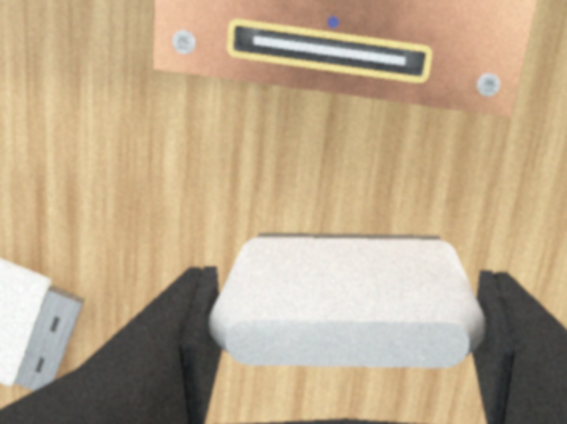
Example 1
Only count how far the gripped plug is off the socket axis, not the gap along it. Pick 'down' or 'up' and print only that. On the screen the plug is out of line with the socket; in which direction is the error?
down
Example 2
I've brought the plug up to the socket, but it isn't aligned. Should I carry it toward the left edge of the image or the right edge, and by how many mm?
The left edge, 3.5 mm
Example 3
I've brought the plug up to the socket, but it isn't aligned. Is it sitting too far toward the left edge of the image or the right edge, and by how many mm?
The right edge, 3.5 mm
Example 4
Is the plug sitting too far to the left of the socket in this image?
No
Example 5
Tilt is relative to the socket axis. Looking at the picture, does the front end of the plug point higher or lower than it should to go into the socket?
lower
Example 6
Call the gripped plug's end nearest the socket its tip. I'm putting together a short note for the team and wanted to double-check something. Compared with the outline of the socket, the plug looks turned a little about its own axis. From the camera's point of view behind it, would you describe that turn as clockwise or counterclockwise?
Counterclockwise
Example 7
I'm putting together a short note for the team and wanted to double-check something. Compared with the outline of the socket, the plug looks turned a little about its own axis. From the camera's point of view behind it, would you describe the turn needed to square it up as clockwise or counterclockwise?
Clockwise
